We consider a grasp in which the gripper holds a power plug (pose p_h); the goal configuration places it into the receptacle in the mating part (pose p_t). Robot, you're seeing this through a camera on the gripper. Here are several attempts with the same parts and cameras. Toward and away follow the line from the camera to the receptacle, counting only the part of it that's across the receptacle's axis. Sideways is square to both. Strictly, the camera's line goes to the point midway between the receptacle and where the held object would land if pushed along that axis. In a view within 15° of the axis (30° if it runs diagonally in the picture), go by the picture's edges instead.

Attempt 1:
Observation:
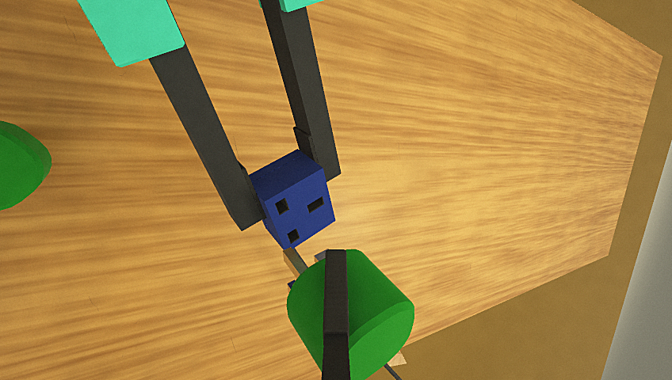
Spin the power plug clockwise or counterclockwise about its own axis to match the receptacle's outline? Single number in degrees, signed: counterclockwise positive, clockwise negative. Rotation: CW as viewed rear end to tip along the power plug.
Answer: 11
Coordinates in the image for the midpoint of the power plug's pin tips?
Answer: [307, 260]
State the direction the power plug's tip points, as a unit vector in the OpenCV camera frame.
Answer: [-0.56, -0.49, 0.67]

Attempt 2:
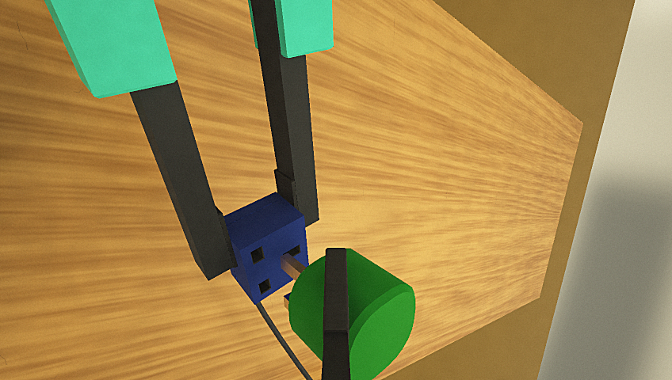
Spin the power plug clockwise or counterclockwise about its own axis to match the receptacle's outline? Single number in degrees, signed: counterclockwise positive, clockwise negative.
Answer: 9
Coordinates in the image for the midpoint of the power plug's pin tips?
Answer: [302, 271]
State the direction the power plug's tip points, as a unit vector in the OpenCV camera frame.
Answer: [-0.65, -0.31, 0.69]

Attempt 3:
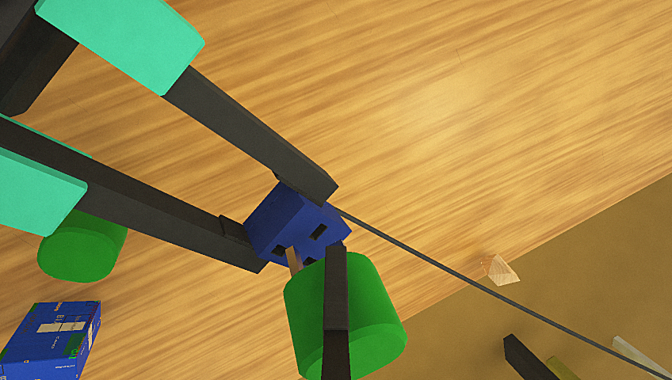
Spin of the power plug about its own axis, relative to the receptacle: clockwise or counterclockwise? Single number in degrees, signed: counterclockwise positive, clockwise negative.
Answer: -15
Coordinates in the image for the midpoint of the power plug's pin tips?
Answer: [321, 251]
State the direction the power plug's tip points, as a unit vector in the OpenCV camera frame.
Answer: [-0.29, -0.64, 0.72]

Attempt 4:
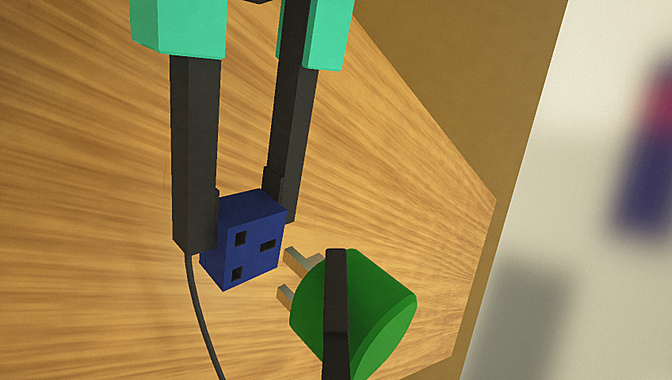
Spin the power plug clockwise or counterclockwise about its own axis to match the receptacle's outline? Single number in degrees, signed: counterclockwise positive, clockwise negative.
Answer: -1
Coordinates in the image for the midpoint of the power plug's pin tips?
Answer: [299, 264]
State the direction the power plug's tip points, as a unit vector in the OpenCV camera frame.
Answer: [-0.70, -0.46, 0.55]

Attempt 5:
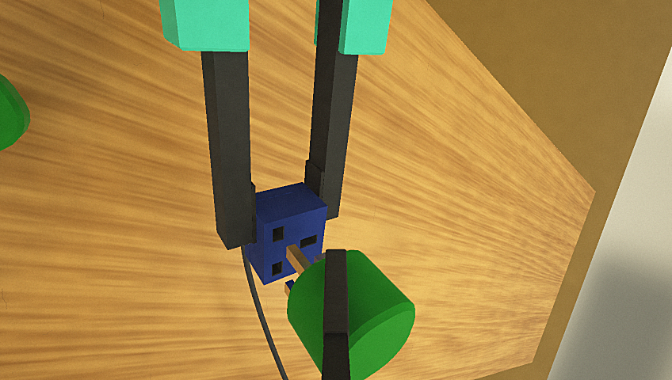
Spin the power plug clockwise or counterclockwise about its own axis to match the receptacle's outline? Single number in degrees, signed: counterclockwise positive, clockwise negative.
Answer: 0
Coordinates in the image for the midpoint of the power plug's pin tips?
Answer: [307, 261]
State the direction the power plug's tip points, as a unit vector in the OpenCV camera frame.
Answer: [-0.56, -0.49, 0.67]

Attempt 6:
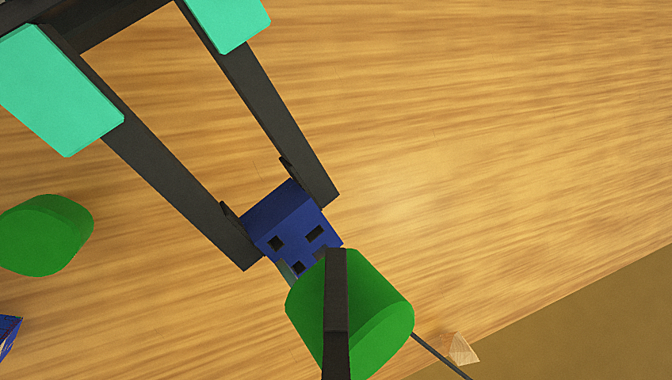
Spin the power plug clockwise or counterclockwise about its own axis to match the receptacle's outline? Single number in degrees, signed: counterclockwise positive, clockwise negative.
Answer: 2
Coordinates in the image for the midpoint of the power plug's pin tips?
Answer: [307, 260]
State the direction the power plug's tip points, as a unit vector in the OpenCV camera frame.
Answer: [-0.56, -0.49, 0.67]

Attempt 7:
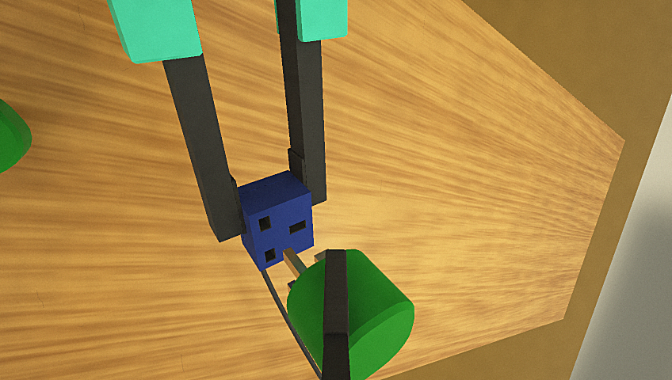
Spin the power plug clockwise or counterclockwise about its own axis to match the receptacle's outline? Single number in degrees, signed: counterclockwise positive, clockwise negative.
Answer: 0
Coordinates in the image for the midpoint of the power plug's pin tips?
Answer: [307, 260]
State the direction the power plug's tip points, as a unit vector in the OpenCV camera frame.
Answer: [-0.56, -0.49, 0.67]

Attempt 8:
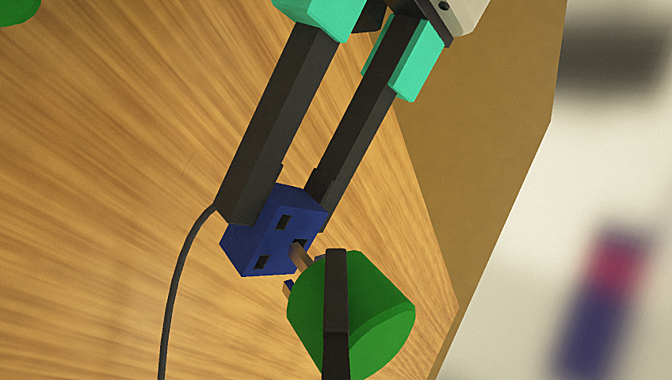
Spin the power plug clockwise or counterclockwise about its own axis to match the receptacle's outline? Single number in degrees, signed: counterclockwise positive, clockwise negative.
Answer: -22
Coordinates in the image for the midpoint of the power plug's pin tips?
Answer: [307, 261]
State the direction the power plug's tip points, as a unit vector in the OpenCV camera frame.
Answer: [-0.56, -0.49, 0.67]
